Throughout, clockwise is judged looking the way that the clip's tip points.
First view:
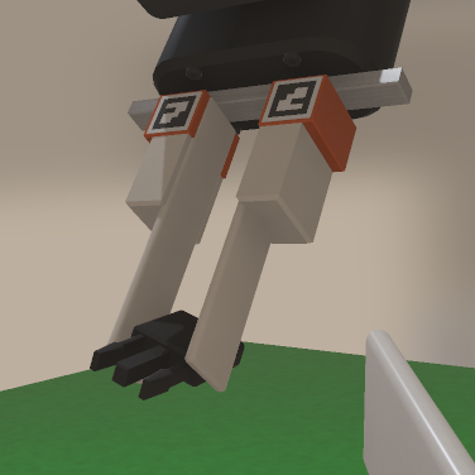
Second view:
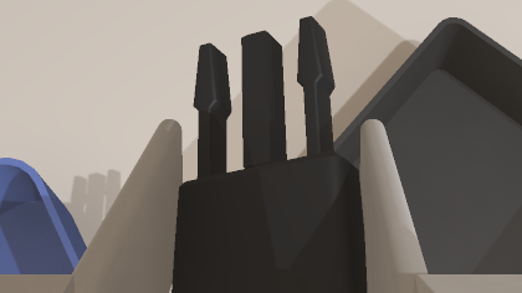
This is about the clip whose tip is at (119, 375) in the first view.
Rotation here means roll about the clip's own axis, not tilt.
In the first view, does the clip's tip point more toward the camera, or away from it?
toward
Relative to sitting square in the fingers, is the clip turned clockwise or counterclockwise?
counterclockwise
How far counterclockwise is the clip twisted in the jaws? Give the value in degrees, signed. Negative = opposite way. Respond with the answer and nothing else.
24
